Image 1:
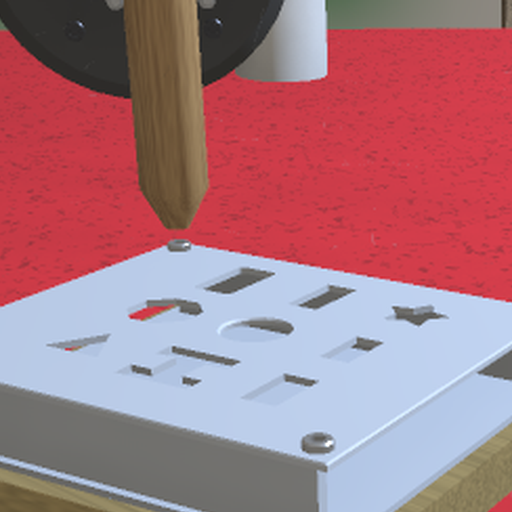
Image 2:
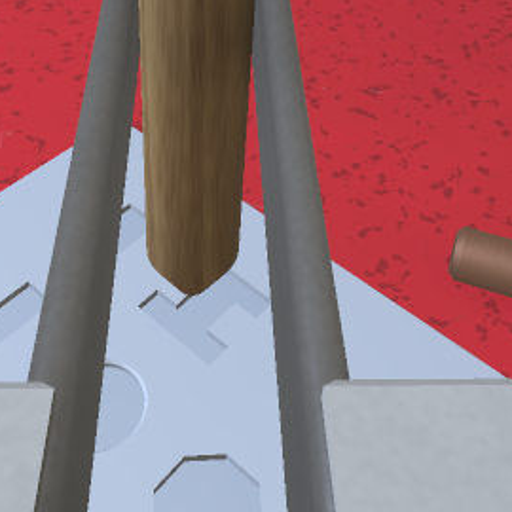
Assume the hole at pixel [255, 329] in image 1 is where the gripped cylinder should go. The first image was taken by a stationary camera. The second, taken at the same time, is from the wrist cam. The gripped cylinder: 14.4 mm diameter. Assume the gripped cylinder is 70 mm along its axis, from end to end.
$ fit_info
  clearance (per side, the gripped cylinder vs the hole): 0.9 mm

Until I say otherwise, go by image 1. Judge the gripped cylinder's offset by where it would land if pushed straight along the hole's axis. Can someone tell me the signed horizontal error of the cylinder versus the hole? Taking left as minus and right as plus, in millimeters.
-16 mm
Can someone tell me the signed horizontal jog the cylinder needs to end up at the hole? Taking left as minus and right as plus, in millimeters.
+16 mm
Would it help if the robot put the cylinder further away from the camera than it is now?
Yes
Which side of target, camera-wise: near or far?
Near.
